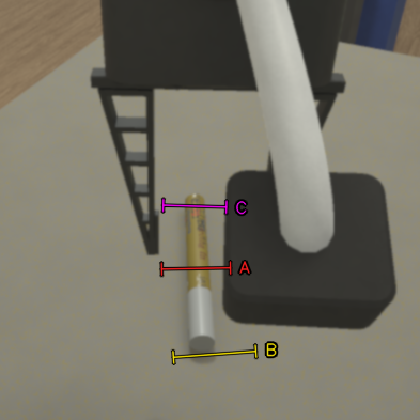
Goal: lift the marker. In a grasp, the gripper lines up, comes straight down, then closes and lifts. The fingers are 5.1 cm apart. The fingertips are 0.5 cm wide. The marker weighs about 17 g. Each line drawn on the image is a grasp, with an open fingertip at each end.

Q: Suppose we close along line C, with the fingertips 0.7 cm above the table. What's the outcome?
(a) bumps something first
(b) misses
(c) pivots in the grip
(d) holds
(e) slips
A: d
